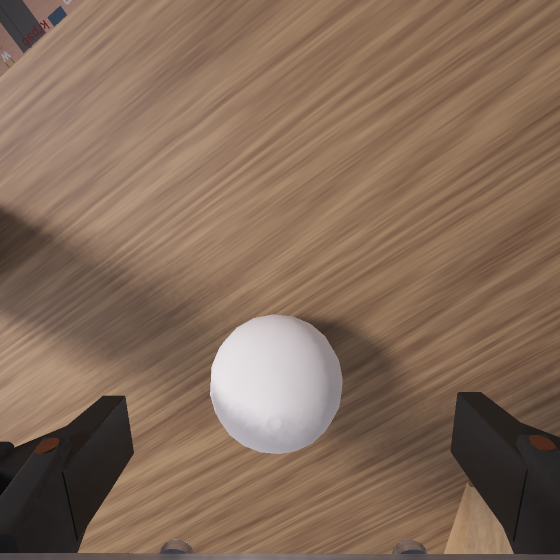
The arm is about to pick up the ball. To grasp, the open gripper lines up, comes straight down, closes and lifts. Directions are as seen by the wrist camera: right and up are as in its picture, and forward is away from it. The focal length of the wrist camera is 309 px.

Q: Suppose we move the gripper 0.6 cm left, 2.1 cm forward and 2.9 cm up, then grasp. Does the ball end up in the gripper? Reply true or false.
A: false
